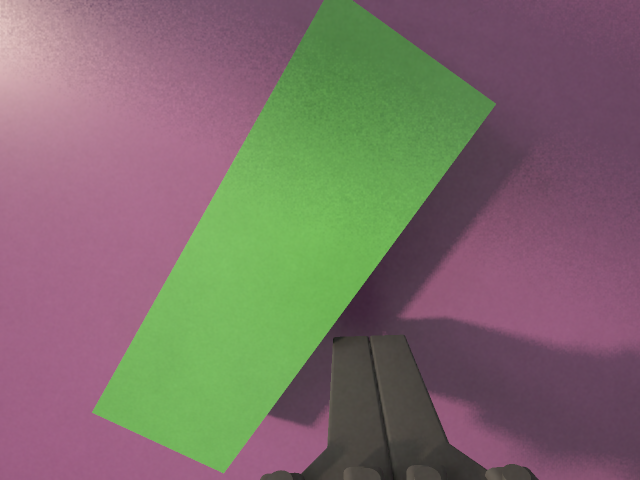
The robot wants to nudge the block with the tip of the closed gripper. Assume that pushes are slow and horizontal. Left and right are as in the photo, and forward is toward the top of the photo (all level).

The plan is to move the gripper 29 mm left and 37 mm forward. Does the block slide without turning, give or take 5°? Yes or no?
Yes

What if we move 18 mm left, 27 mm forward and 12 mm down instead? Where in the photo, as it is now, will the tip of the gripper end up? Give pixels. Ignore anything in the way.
[308, 269]

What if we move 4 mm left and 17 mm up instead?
[359, 413]
